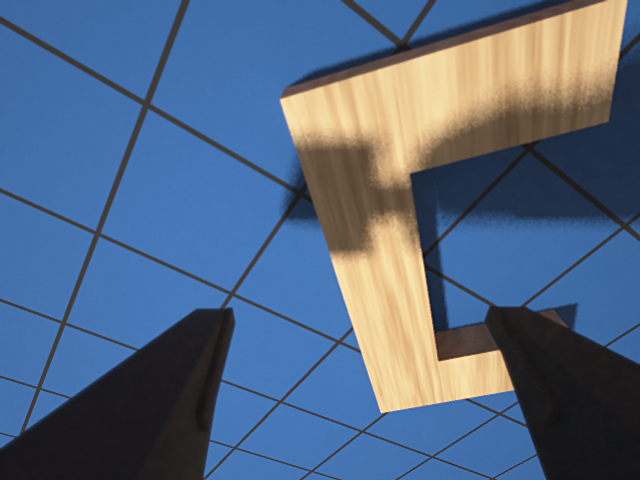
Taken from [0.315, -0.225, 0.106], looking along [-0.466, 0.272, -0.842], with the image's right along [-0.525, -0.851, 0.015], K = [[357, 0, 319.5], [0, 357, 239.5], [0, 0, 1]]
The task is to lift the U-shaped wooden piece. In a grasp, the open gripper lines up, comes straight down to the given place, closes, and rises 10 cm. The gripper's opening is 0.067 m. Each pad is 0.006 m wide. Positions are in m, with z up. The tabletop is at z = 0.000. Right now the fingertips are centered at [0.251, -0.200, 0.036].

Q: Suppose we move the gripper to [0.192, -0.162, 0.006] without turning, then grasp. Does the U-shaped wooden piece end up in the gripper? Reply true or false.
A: false
